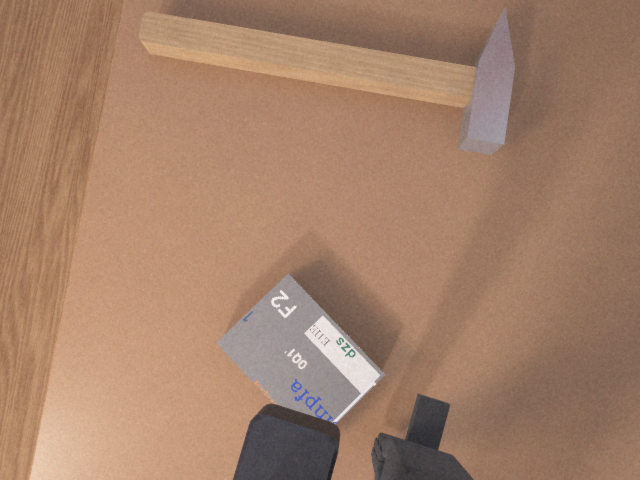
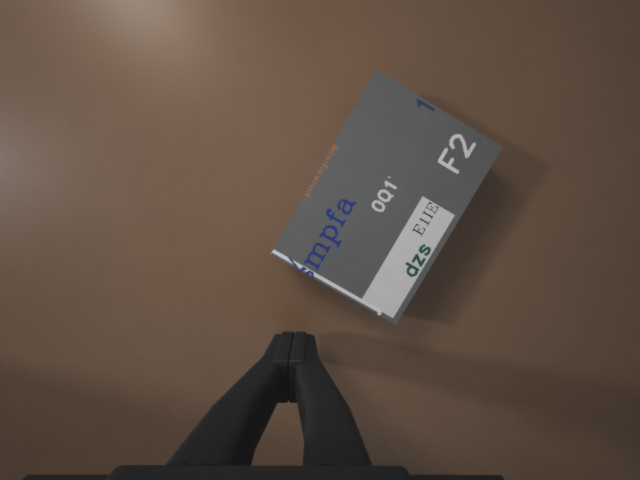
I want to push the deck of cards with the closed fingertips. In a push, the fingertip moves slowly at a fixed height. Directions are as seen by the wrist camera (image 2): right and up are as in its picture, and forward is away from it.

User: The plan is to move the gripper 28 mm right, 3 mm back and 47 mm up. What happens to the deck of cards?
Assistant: It slides along with almost no turn.

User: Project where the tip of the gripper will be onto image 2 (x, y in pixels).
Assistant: (350, 254)

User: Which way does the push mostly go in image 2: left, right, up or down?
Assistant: up

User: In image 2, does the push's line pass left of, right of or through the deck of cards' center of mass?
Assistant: Through it

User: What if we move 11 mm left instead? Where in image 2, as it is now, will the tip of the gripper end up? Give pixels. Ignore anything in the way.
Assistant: (272, 348)

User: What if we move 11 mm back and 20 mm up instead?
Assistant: (292, 314)

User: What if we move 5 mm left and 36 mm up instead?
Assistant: (284, 276)
